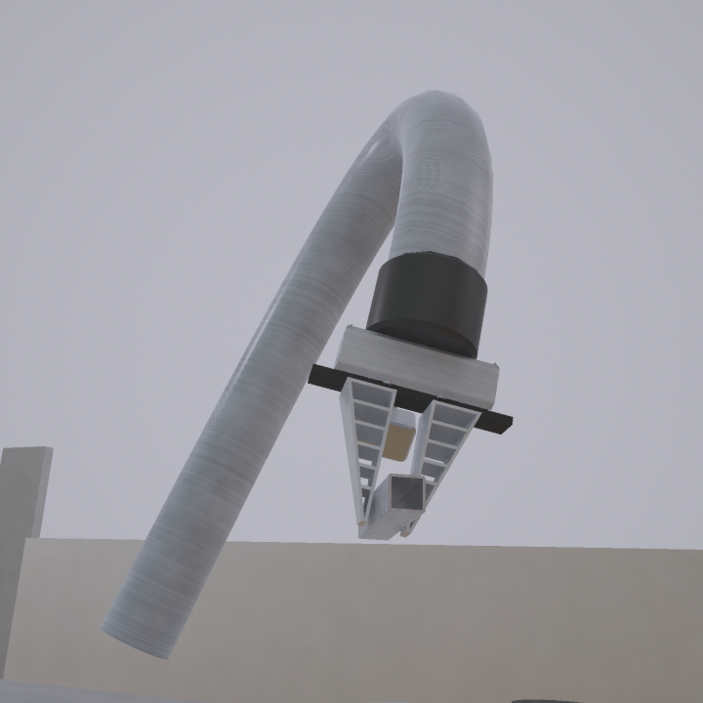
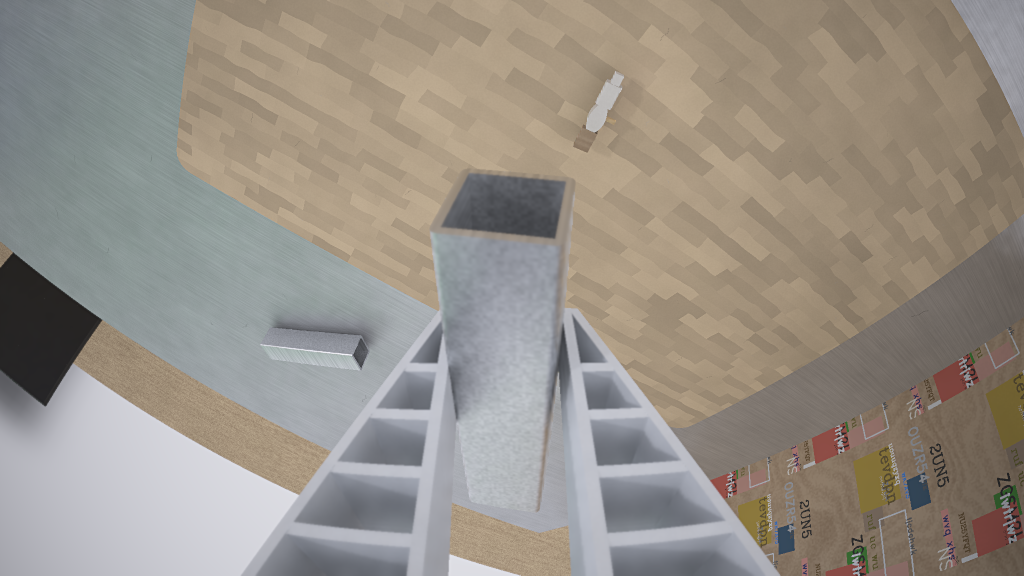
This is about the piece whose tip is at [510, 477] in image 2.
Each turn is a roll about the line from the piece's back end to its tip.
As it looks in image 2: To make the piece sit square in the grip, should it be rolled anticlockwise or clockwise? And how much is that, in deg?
anticlockwise, 11°
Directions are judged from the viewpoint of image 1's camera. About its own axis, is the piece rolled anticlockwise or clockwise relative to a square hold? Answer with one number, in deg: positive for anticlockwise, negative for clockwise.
11
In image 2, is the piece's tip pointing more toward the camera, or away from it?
away
